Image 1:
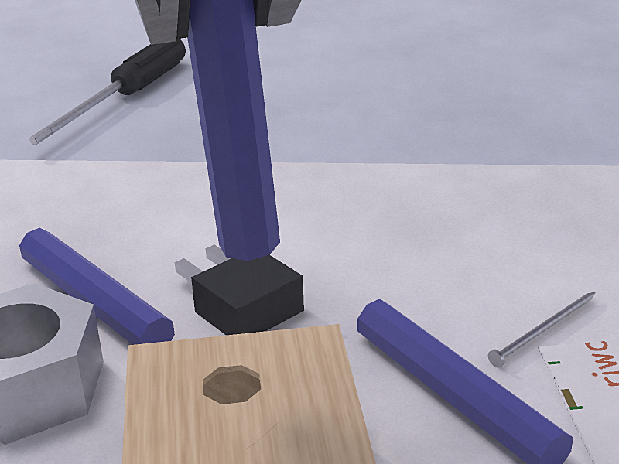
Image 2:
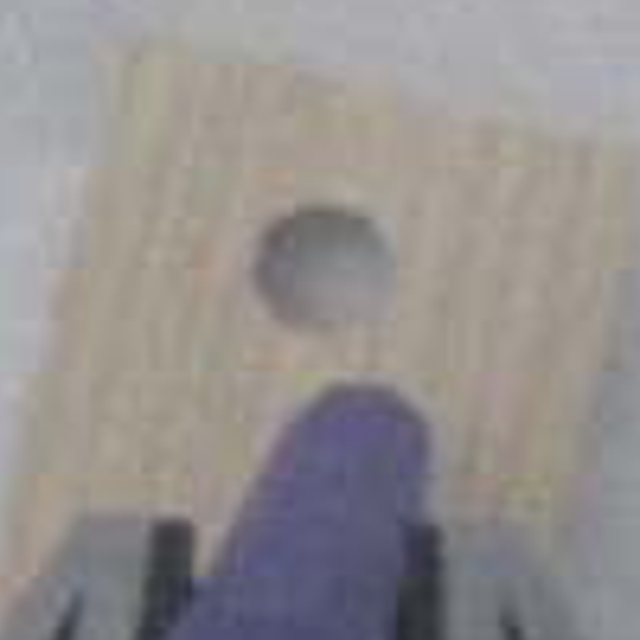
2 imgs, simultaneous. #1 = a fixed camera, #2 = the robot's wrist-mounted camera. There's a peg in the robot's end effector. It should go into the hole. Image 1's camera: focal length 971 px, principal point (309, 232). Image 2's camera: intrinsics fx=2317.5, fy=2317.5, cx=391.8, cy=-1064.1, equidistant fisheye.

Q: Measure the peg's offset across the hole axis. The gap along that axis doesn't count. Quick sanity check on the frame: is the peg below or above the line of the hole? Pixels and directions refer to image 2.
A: Below
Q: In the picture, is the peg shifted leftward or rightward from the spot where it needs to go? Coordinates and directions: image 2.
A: It's shifted rightward.
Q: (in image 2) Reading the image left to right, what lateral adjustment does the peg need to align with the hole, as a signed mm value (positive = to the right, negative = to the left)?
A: -4 mm
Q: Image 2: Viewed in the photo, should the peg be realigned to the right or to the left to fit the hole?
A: Left
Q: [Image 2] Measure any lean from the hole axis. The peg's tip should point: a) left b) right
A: a
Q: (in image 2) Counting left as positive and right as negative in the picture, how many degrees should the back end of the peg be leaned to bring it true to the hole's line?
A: -3°
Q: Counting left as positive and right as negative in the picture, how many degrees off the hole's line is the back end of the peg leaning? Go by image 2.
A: 3°
